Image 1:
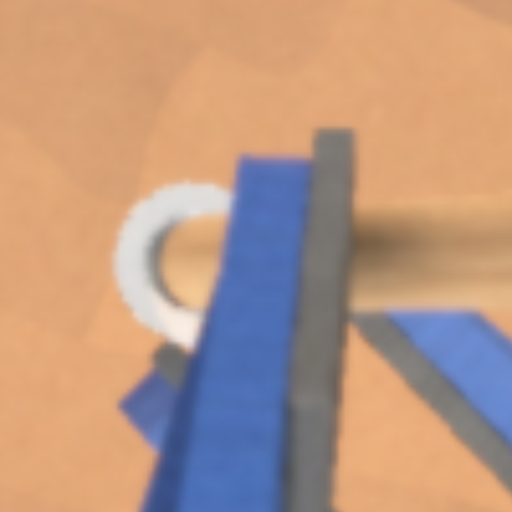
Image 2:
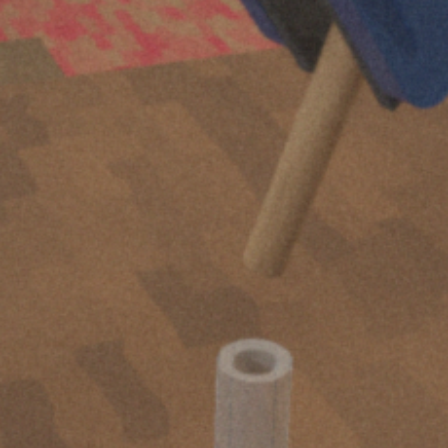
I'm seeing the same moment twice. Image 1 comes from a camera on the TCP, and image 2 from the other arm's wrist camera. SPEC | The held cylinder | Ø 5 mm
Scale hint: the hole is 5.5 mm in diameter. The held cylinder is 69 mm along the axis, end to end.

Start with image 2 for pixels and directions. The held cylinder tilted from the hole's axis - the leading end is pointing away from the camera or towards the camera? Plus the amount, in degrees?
16 degrees away

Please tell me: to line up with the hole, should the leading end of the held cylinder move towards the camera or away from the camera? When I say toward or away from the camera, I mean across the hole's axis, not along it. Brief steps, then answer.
Leading end at [264, 261], hole at [254, 360]
Gap along the axis ≈ 14.8 mm
Pushed straight in, it lands at [260, 368]
Its miss has a component of 8.4 px towards the camera
Scale that way ≈ 4.85 px/mm
Offset = 8.4 / 4.85 = 1.7 mm
Answer: Away

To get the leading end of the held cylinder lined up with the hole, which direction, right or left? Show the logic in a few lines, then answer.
Leading end at [264, 261], hole at [254, 360]
Gap along the axis ≈ 14.8 mm
Pushed straight in, it lands at [260, 368]
Its miss has a component of 5.7 px right
Scale that way ≈ 8.42 px/mm
Offset = 5.7 / 8.42 = 0.7 mm
Answer: Left

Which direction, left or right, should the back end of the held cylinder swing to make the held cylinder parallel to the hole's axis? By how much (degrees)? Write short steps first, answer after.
Leading end at [264, 261]
30 mm back along its center line: [343, 64]
If it were straight, that would be at [276, 12]
The difference has a component of 68.4 px right
At about 9.86 px/mm, that's 68.4 / 9.86 = 6.9 mm
Its back end leans asin(6.9 / 30) = 13° that way, so its leading end points left
Answer: 13 degrees left
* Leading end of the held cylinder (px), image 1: [205, 261]
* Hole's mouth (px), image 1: [191, 260]
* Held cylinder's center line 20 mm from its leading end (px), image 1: [326, 257]
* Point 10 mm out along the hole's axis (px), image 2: [257, 288]
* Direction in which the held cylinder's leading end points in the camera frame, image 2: [-0.26, 0.68, 0.69]
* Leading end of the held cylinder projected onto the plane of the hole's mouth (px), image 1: [220, 274]

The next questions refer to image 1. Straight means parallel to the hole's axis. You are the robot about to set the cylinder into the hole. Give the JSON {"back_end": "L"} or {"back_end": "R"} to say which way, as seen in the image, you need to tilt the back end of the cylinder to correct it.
{"back_end": "L"}

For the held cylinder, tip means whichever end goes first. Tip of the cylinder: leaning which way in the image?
Left
